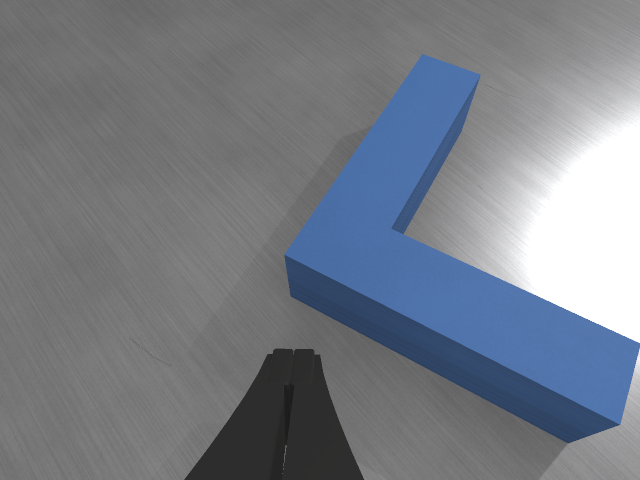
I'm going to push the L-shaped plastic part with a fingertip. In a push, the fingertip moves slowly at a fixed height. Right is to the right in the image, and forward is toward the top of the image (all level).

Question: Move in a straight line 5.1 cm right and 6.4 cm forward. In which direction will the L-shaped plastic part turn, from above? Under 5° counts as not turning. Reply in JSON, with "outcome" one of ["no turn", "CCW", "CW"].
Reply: {"outcome": "CW"}
